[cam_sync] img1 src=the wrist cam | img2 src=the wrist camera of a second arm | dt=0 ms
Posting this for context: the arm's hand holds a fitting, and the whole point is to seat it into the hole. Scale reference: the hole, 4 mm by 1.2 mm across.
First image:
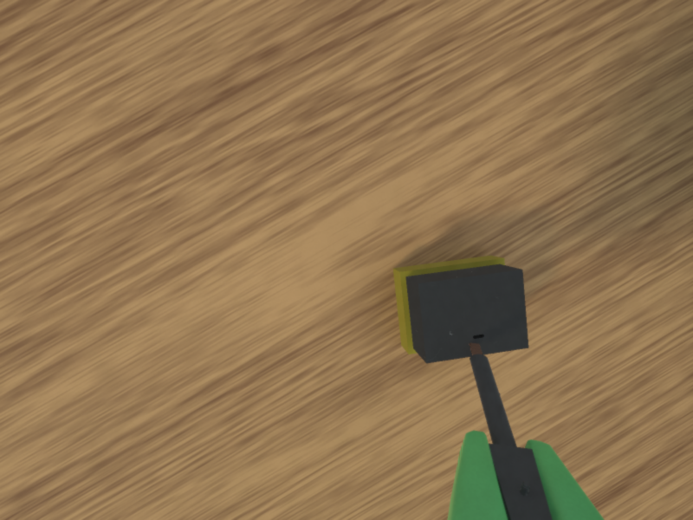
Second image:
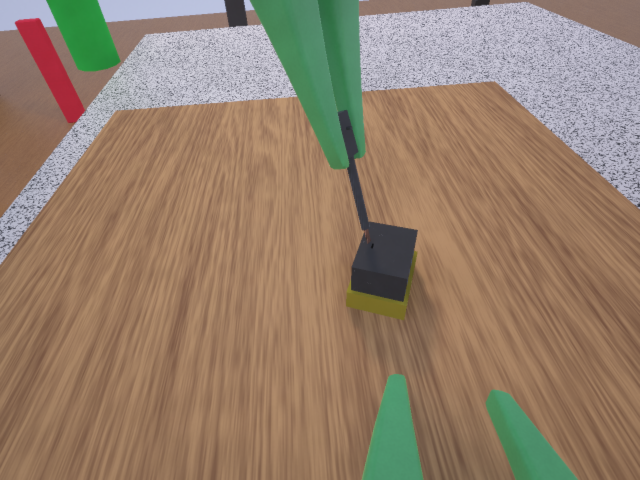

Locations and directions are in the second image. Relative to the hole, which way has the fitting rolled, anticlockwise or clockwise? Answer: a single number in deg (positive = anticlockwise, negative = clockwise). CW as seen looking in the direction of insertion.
-12

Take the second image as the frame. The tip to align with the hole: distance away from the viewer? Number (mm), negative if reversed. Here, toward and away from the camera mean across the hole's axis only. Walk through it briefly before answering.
The second image: tip at (369, 242), hole at (372, 246)
The first image: tip at (474, 344), hole at (478, 336)
Let g be the gap along the axis, d the offset away from the second image's camera, and s the offset to the right in the second image
s ≈ -1.9 mm
In the second image it looks 1.9 mm out along the axis: 0.72 g + 0.7 d = 1.9
In the first image it looks 0.2 mm out along the axis: 0.44 g - 0.57 d - 0.69 s = 0.2
Solving: g = 0.4 mm, d = 2.3 mm
So: -2.3

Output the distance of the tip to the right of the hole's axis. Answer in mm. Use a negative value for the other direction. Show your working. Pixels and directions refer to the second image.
Tip at (369, 242), hole at (372, 246)
Gap along the axis ≈ 0.5 mm
Pushed straight in, it lands at (369, 242)
Its miss has a component of 3.6 px to the left
Scale that way ≈ 1.9 px/mm
Offset = 3.6 / 1.9 = 1.9 mm
So: -1.9

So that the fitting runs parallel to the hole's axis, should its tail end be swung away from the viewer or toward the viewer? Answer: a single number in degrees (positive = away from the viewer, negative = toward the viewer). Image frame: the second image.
-16

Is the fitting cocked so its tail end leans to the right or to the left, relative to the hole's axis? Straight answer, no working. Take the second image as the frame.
Left

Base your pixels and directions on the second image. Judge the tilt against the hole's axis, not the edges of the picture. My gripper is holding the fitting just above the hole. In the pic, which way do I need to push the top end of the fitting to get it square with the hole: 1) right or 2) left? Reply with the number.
1
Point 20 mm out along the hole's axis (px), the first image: (504, 353)
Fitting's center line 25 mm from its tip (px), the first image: (489, 393)
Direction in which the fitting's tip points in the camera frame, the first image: [0.08, -0.41, 0.91]
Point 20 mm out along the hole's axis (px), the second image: (374, 216)
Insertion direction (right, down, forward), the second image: [0.05, 0.73, 0.69]
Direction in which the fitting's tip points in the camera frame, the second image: [0.26, 0.87, 0.41]
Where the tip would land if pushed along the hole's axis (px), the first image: (473, 343)

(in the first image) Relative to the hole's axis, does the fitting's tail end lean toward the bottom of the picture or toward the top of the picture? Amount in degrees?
19° down

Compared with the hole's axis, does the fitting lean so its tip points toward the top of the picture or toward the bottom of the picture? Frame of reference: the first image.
Up
